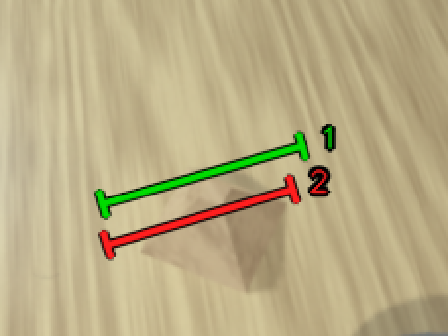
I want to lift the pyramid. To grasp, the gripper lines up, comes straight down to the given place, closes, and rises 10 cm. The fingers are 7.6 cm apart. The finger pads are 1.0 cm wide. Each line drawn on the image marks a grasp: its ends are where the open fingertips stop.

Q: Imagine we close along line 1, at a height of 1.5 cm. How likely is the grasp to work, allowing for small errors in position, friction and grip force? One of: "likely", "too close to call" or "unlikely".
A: unlikely
